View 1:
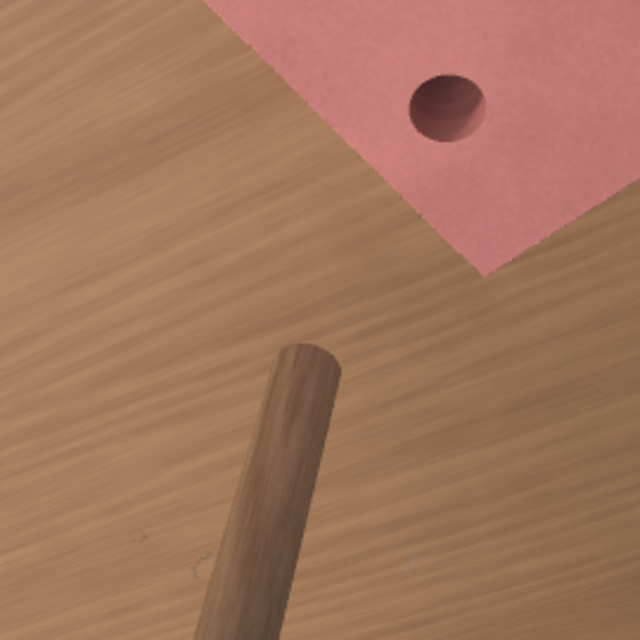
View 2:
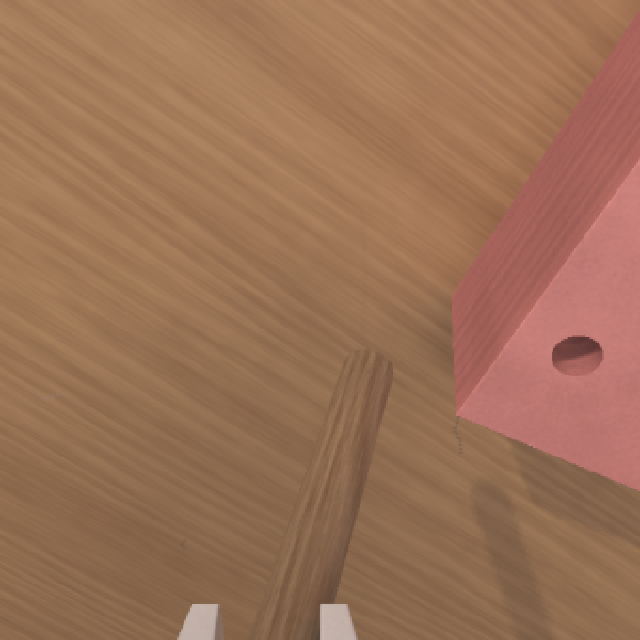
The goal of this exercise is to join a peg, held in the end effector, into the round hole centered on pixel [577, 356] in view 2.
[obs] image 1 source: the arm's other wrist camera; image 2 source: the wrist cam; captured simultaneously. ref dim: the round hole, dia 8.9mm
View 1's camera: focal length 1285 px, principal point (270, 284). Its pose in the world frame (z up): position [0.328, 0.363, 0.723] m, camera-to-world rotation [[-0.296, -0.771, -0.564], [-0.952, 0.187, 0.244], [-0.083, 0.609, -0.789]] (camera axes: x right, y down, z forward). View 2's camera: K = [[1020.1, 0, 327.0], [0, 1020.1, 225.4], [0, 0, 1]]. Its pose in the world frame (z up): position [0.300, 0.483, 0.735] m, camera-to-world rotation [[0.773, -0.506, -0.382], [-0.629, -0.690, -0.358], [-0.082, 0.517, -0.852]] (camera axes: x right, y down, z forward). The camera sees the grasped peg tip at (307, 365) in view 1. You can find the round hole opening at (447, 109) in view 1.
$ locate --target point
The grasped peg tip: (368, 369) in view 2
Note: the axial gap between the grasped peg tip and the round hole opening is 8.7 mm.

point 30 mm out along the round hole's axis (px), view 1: (455, 263)
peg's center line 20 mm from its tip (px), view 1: (275, 488)
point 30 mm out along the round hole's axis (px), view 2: (602, 482)
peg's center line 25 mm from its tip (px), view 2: (339, 463)
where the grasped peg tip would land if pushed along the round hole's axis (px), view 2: (371, 337)
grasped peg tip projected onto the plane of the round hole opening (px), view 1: (311, 321)
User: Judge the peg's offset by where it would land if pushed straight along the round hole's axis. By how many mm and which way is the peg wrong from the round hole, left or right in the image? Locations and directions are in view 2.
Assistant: 35.5 mm left
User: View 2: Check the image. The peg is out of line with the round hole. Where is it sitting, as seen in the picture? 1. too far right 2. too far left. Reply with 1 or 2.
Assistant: 2
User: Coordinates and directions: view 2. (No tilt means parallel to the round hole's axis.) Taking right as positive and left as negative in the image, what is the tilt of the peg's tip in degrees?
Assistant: 6°
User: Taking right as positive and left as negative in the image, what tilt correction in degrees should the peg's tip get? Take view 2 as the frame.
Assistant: -6°
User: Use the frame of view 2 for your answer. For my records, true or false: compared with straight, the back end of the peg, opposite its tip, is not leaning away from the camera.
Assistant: True
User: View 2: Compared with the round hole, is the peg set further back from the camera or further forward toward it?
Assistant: Further forward
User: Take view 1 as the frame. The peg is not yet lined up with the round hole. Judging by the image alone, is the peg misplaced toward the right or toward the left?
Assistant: Toward the left
